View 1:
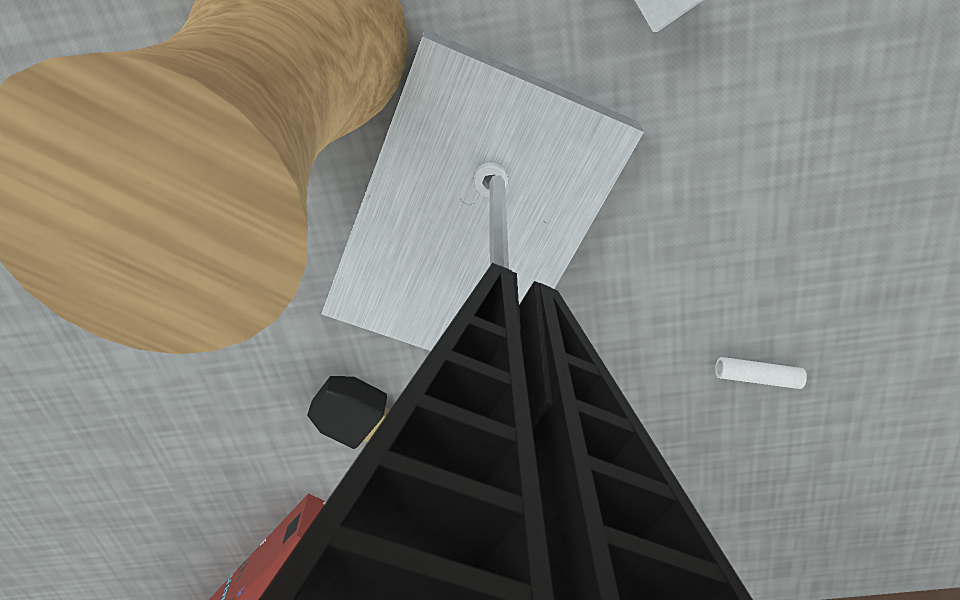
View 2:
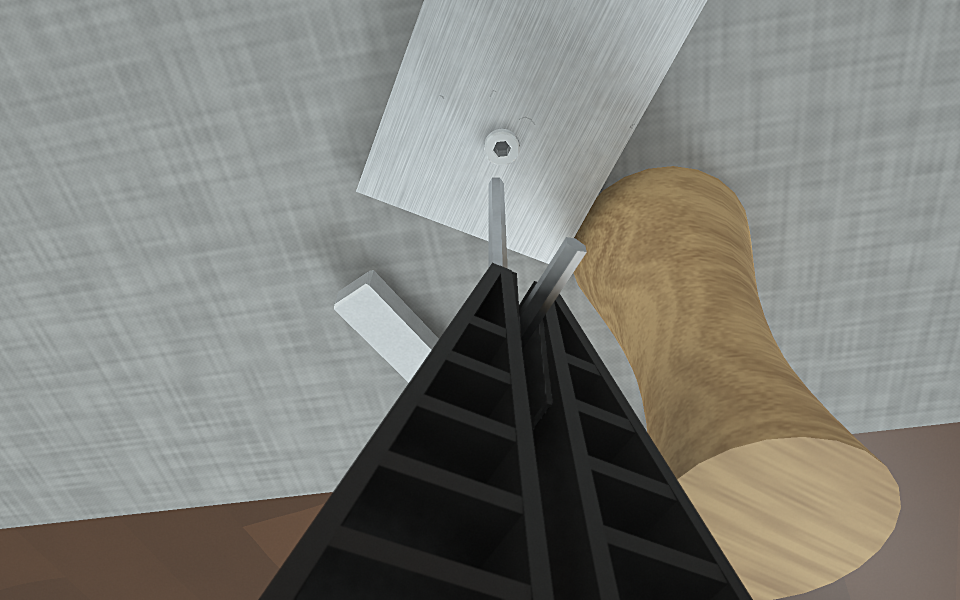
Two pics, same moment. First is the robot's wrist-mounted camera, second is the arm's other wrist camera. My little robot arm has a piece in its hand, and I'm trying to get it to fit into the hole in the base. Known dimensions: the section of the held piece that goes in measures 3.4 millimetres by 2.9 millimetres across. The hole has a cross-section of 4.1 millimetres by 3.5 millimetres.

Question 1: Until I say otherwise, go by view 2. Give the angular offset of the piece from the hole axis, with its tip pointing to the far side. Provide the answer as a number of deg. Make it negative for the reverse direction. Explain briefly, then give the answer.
If it were straight, the piece would be seen about 24° from end-on
It's seen about 24° from end-on
Its tail end leans 24 - 24 = 0°
Answer: 0

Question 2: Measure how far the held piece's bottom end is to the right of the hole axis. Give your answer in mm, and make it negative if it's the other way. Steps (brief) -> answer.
Tip at [496, 183], hole at [502, 149]
Gap along the axis ≈ 8.8 mm
Pushed straight in, it lands at [495, 167]
Its miss has a component of 6.9 px left
Scale that way ≈ 4.42 px/mm
Offset = 6.9 / 4.42 = 1.6 mm
Answer: -1.6

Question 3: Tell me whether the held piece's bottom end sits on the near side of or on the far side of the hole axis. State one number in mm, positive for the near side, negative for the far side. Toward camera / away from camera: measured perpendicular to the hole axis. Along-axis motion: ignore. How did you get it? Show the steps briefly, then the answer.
View 2: tip at [496, 183], hole at [502, 149]
View 1: tip at [497, 181], hole at [490, 182]
Let g be the gap along the axis, d the offset away from view 2's camera, and s the offset to the right in view 2
s ≈ -1.6 mm
In view 2 it looks 7.1 mm out along the axis: 0.37 g + 0.93 d + 0.01 s = 7.1
In view 1 it looks -0.2 mm out along the axis: 0.41 g - 0.91 d + 0.03 s = -0.2
Solving: g = 8.8 mm, d = 4.1 mm
Answer: -4.1

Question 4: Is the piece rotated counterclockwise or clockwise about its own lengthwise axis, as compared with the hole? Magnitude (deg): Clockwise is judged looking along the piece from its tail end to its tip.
3° clockwise
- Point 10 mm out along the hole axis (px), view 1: [490, 201]
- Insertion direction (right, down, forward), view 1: [0.01, -0.55, 0.83]
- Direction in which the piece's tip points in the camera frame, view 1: [0.01, -0.55, 0.83]
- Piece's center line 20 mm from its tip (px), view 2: [497, 226]
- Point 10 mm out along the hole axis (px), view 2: [502, 167]
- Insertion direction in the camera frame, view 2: [0.01, -0.55, 0.83]
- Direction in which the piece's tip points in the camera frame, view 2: [0.01, -0.55, 0.83]
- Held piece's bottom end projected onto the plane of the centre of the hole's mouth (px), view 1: [496, 165]
